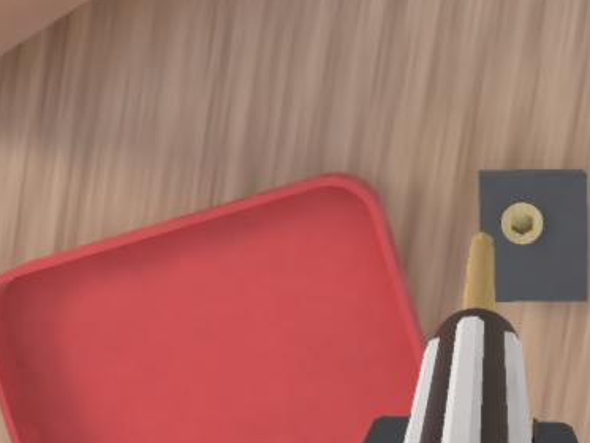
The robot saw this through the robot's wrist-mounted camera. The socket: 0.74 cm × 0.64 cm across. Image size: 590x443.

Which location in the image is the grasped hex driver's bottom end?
(482,242)

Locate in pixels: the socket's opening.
(522,223)

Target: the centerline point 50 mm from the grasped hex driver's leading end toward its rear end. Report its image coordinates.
(479,298)

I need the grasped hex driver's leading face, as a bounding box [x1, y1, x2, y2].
[471, 231, 492, 254]

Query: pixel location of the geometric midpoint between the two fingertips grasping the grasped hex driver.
(472,433)

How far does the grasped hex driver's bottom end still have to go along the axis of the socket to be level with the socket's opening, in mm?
Can't tell exactly from nearly end-on: about 2 to 28 mm. A side view would settle it.

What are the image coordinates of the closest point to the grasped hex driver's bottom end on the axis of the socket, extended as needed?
(526,241)

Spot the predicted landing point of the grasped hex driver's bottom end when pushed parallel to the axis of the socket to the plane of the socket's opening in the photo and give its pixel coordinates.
(482,224)

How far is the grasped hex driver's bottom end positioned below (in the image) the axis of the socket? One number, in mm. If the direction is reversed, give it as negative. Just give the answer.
0.4

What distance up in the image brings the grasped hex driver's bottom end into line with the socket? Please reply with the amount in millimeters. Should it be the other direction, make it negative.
0.4

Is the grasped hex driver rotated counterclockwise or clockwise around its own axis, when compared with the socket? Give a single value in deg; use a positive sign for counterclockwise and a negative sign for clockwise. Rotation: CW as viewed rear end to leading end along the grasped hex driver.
-2.5

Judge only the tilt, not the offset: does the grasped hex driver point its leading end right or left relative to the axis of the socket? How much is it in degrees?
right, 0.6°

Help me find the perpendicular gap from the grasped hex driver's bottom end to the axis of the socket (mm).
11.9 mm
